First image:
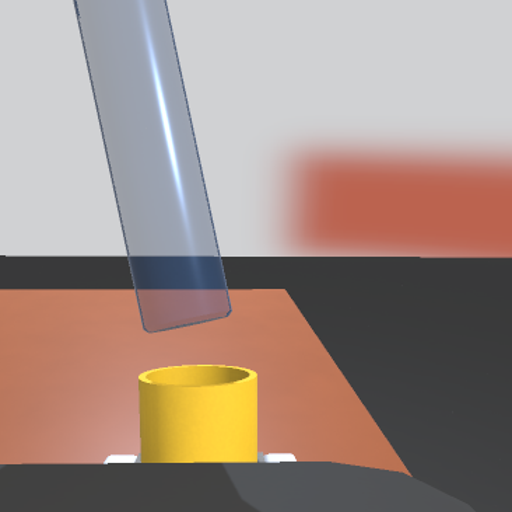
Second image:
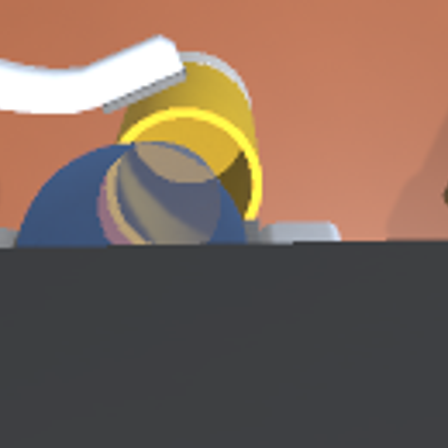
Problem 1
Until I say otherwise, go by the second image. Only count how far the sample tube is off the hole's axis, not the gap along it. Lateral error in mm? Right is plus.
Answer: -3.9 mm
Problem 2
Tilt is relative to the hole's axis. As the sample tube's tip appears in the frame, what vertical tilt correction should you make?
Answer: Tip tilted up
